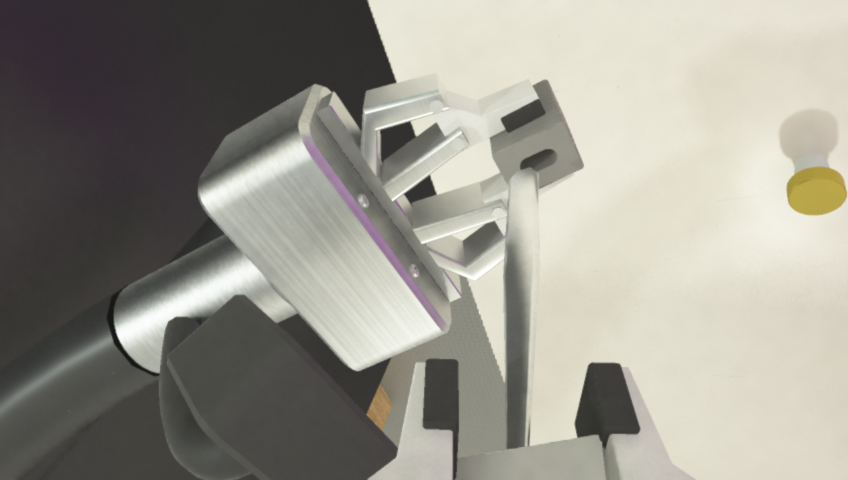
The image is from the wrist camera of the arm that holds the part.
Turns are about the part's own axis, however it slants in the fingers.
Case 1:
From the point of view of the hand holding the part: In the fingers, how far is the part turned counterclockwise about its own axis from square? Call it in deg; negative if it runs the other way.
27
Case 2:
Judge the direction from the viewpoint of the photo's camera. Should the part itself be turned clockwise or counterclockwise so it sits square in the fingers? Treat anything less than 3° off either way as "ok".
clockwise
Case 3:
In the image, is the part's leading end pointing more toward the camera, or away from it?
away
